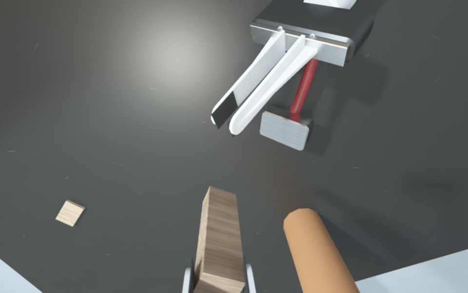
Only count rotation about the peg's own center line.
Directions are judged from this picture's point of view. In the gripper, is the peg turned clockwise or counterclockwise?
clockwise
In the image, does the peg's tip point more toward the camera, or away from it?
away
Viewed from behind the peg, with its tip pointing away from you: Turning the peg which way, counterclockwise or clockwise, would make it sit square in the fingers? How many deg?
counterclockwise, 22 degrees
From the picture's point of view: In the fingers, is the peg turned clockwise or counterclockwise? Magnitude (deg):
clockwise, 22 degrees
